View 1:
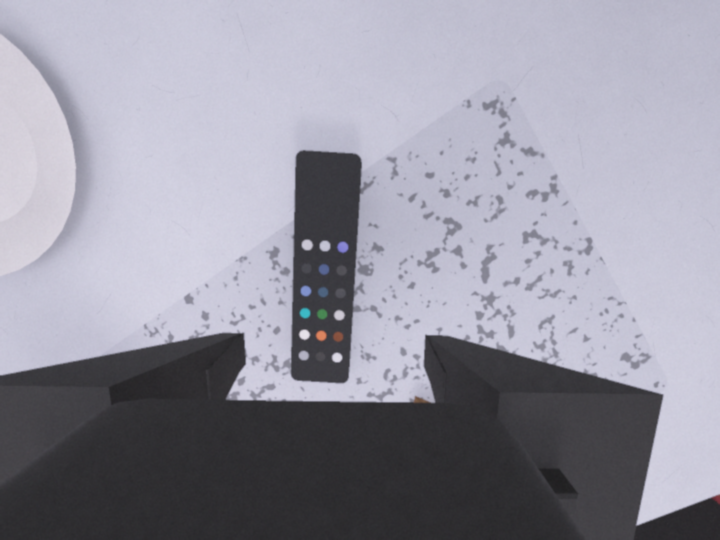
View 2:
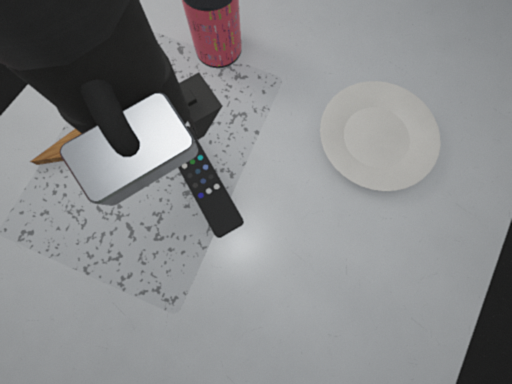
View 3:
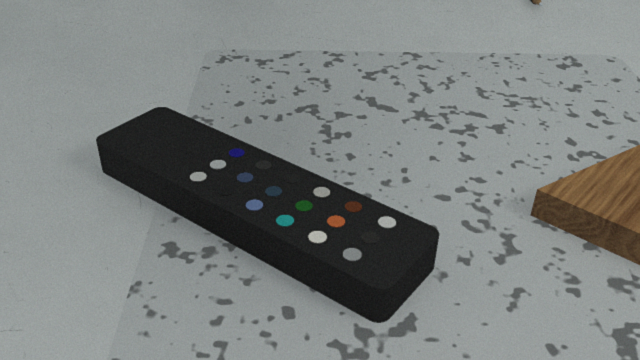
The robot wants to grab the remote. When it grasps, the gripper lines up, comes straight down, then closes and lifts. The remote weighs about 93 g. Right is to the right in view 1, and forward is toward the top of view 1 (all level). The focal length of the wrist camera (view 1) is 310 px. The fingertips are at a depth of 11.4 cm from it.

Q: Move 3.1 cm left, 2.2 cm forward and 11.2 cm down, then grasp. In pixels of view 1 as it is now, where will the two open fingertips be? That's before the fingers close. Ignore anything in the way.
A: [258, 250] and [351, 251]

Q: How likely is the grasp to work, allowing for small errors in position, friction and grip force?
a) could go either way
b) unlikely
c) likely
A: b

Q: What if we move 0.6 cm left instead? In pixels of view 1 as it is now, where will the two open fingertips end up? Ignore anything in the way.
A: [228, 348] and [406, 350]

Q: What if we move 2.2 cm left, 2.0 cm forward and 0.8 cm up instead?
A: [168, 303] and [365, 305]

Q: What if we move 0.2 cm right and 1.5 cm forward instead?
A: [248, 310] and [431, 312]

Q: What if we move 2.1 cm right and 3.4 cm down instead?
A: [315, 317] and [454, 319]
